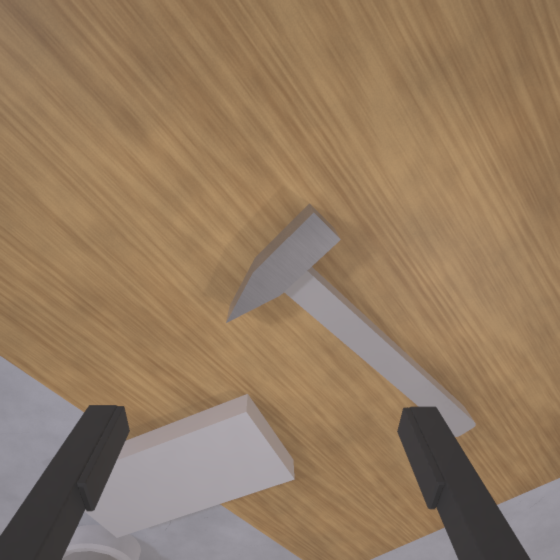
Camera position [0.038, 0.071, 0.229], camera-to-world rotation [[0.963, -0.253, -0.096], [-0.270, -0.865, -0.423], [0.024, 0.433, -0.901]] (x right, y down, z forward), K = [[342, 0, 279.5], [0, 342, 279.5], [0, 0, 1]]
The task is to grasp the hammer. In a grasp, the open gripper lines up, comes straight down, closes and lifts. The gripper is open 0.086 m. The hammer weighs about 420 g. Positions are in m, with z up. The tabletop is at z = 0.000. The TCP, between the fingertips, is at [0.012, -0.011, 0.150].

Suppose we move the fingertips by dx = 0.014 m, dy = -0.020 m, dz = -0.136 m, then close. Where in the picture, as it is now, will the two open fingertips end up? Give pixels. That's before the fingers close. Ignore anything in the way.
[233, 276] and [357, 278]

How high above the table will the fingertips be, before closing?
0.014 m

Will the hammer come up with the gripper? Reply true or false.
true

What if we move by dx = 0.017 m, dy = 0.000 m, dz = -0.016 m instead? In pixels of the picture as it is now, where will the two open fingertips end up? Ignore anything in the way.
[190, 371] and [432, 373]

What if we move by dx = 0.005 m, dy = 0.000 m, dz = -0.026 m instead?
[165, 361] and [389, 363]

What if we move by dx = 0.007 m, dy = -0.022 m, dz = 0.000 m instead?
[176, 458] and [427, 457]

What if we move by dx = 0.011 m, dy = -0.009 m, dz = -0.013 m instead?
[182, 400] and [422, 401]

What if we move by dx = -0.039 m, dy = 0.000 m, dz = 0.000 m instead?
[15, 444] and [281, 444]

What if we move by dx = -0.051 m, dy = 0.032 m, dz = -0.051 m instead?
[26, 294] and [231, 297]
